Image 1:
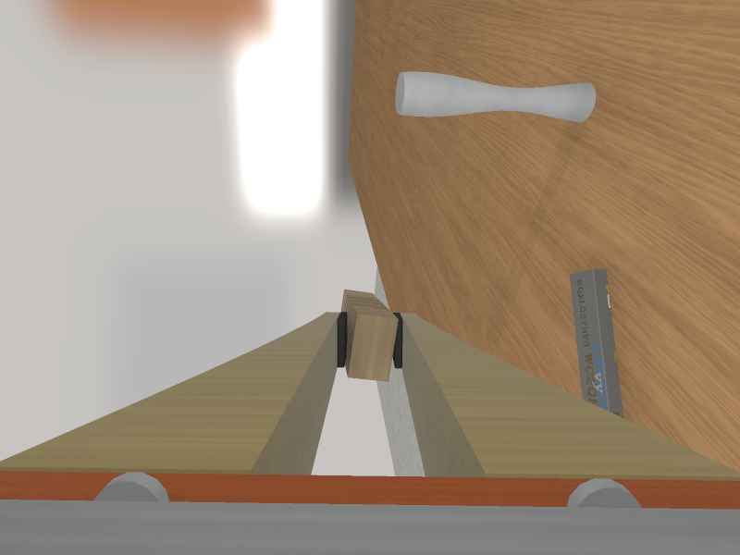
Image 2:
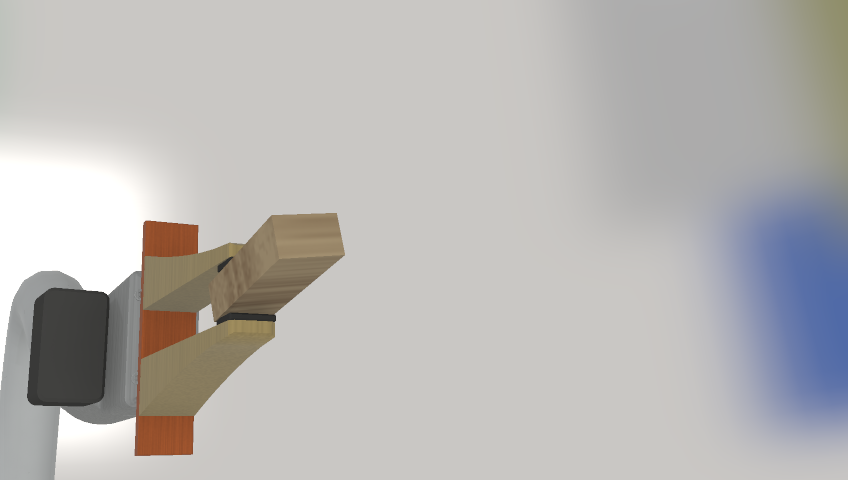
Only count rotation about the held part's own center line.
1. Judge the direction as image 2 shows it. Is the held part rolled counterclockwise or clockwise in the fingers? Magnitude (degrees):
8° counterclockwise
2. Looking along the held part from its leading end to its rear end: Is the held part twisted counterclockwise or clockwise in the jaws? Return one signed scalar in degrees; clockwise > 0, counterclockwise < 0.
-8
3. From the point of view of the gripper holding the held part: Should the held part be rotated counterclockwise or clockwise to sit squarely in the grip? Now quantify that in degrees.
8° counterclockwise
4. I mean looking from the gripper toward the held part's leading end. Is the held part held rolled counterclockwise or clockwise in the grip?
clockwise
